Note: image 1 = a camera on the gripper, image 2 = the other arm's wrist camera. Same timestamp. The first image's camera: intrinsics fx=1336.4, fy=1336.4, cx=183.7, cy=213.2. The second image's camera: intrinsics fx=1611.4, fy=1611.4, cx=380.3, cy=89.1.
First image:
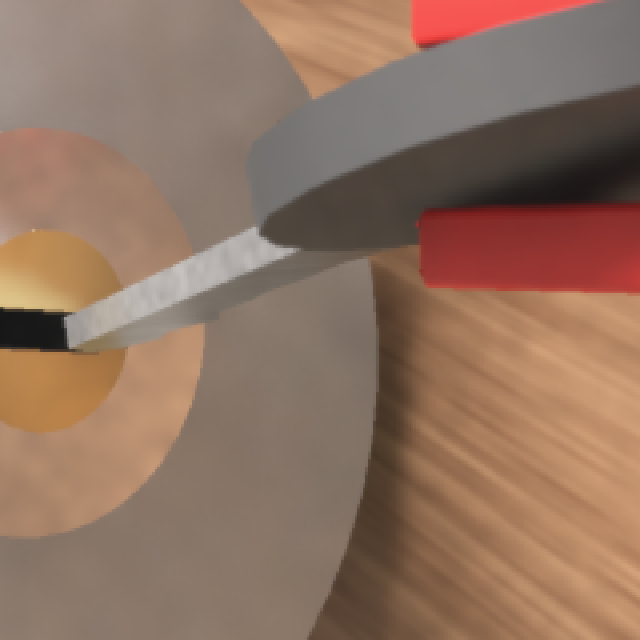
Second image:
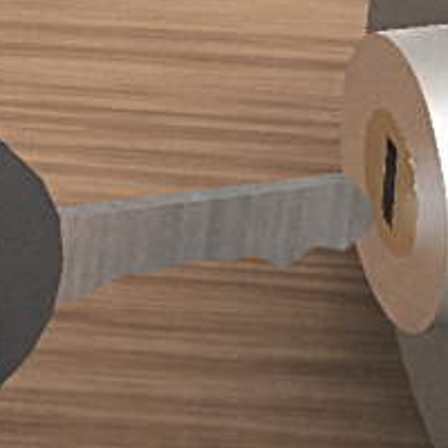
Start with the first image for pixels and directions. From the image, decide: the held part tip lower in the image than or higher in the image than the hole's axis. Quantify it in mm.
0.1 mm lower
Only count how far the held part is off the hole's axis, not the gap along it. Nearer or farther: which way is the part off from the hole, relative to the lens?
Farther
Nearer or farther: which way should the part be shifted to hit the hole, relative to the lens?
Nearer
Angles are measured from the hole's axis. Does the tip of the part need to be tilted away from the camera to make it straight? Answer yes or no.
no
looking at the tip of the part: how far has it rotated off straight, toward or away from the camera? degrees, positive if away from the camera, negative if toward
+10°
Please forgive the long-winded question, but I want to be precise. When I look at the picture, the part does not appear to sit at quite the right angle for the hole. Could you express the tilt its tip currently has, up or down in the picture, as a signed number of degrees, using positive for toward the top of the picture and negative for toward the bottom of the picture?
-12°
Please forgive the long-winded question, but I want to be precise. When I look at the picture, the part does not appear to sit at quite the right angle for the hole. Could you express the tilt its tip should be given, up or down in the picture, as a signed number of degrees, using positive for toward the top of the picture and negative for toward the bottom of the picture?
+12°
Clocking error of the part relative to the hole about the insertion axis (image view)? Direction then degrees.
CCW 7 deg
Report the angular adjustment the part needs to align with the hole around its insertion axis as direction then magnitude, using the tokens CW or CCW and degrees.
CW 7
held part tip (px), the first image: (101, 335)
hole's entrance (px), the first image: (47, 330)
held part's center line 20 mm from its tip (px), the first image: (251, 271)
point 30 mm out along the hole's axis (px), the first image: (357, 353)
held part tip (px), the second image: (367, 214)
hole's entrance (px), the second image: (389, 182)
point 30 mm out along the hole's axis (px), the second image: (71, 228)
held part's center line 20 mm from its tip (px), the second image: (180, 240)
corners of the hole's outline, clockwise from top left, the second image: (387, 134), (398, 149), (392, 230), (381, 214)
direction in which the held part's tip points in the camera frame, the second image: [0.82, -0.07, 0.57]
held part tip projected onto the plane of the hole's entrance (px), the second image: (387, 211)
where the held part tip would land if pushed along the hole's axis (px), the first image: (85, 334)
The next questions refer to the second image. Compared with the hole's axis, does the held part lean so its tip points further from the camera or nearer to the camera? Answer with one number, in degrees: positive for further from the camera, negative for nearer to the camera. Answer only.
+16
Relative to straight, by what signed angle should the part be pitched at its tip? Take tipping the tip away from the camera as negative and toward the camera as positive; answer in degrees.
+16°
